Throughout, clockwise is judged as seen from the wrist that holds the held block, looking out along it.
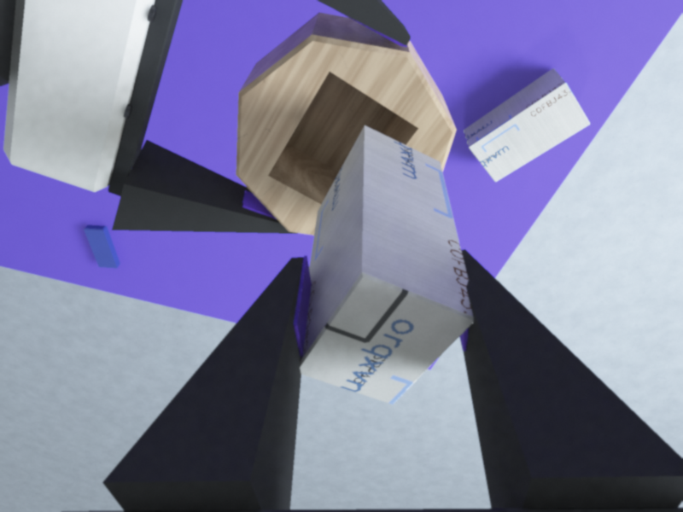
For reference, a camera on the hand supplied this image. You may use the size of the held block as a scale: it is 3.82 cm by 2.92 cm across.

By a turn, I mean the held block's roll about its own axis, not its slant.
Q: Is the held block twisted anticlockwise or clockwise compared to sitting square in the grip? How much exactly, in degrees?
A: Clockwise, 30.5°
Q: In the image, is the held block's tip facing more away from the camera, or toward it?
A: Away
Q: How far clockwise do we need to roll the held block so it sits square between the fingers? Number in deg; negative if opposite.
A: -30.5
